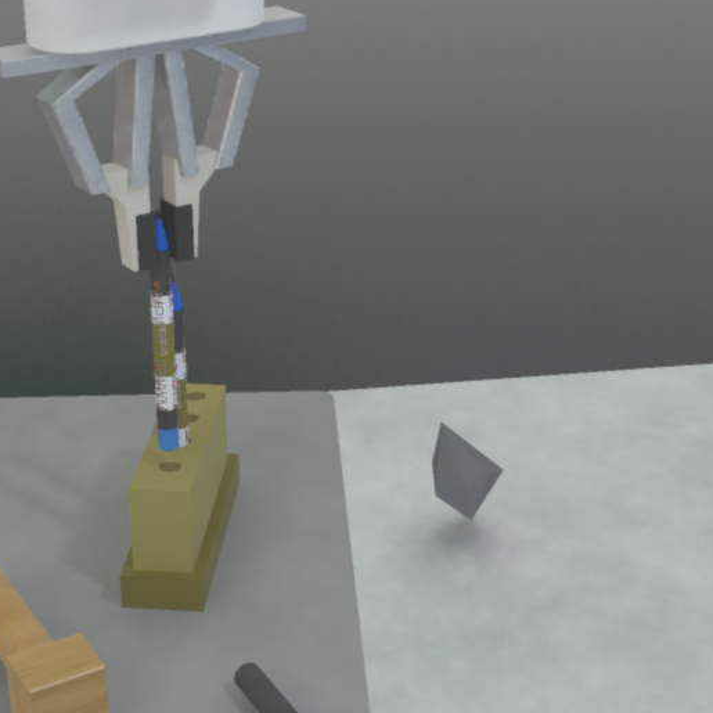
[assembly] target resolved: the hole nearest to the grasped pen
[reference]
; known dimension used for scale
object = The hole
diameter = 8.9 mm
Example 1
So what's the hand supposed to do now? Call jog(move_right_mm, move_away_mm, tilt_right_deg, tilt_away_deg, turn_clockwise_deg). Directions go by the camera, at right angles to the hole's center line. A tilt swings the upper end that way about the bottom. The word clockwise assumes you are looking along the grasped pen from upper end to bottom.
jog(0.1, 0.1, 0, 0, 0)

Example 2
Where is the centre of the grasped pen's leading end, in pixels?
(168, 447)

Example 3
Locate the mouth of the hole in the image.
(169, 465)

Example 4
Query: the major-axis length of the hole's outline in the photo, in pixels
22 px

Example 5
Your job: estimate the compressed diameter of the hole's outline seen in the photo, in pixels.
11 px

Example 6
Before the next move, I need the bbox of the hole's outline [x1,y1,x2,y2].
[158, 460, 181, 471]

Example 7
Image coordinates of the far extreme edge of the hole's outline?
(169, 460)

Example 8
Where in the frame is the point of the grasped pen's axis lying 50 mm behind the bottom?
(163, 332)

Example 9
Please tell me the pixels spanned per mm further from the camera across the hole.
1.2

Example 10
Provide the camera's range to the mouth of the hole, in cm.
61.9 cm

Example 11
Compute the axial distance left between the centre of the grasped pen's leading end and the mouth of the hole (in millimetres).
8.2 mm

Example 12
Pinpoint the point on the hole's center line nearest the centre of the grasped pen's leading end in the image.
(169, 447)

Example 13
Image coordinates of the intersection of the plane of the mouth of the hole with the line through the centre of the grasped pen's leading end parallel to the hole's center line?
(169, 465)

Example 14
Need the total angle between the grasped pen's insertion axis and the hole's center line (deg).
0°
